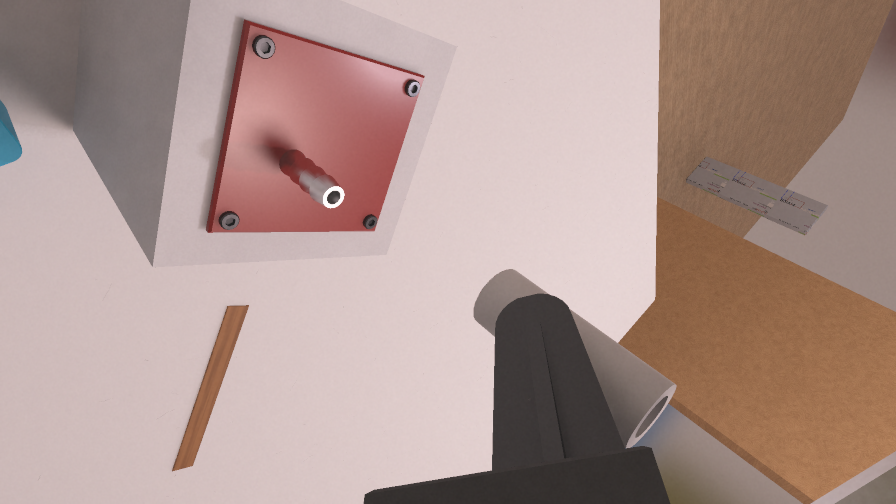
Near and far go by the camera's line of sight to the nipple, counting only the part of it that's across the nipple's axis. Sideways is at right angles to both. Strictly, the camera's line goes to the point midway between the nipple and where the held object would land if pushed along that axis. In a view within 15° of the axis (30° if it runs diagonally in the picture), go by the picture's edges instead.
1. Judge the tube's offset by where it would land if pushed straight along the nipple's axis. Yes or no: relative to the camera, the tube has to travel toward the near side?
Yes
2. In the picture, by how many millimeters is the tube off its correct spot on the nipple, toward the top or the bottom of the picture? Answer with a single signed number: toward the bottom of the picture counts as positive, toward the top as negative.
-7 mm
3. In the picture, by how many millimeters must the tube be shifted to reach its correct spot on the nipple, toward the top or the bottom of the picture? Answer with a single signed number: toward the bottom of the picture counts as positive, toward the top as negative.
+7 mm
